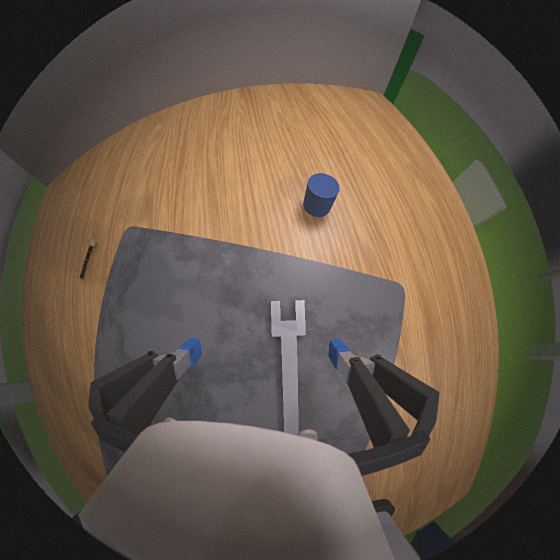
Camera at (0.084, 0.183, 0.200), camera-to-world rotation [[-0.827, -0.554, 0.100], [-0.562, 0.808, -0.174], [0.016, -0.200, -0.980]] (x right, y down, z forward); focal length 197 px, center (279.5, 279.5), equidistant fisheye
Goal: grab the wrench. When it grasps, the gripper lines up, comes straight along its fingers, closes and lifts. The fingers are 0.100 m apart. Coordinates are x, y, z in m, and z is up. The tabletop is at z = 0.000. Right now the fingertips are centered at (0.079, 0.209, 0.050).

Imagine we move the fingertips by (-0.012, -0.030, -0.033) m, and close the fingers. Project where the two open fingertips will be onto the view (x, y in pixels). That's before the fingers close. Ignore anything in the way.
(240, 325) and (345, 324)

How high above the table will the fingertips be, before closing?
0.017 m

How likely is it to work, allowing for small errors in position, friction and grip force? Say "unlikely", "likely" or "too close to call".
unlikely
